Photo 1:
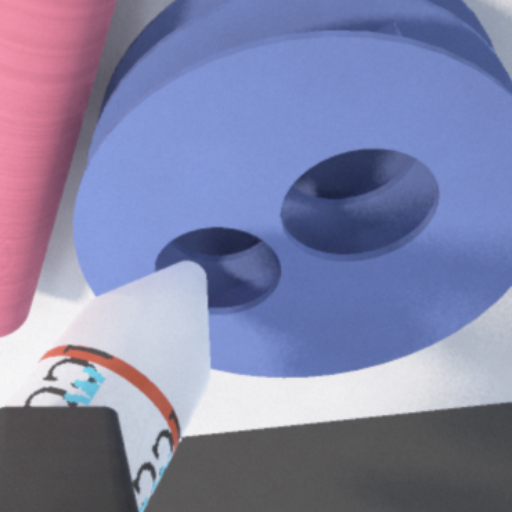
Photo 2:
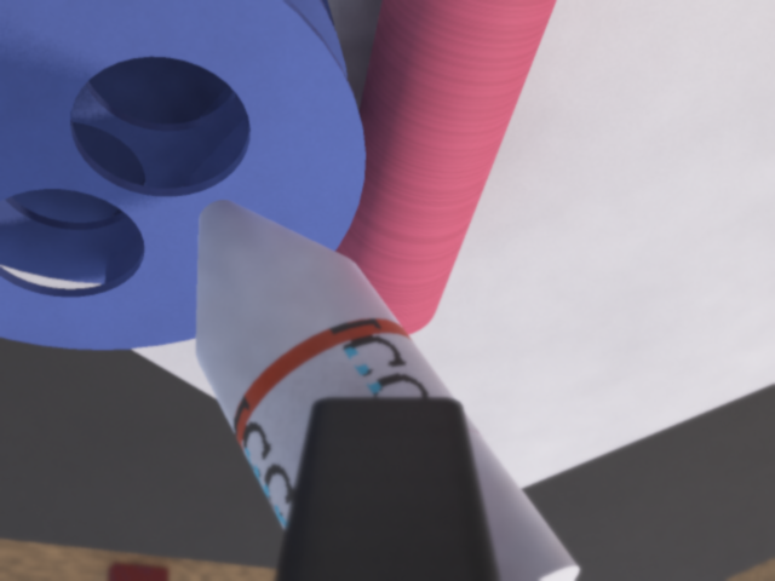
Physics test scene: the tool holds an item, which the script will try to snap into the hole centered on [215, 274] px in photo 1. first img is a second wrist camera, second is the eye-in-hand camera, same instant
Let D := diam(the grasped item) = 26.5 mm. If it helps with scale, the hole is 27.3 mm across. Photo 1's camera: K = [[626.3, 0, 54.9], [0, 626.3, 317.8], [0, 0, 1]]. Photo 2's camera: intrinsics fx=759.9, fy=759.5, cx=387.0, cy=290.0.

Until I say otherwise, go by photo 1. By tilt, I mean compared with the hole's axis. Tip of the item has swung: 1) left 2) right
2
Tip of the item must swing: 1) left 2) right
1
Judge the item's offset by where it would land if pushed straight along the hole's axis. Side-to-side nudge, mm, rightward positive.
5 mm
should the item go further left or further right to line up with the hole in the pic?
further right
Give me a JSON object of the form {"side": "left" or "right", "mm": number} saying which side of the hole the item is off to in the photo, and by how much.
{"side": "left", "mm": 5}
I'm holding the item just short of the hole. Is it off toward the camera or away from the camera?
It's off toward the camera.
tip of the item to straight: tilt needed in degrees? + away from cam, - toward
-5°
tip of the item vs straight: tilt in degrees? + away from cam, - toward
+5°
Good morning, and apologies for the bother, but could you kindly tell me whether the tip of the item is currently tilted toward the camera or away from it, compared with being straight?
Away
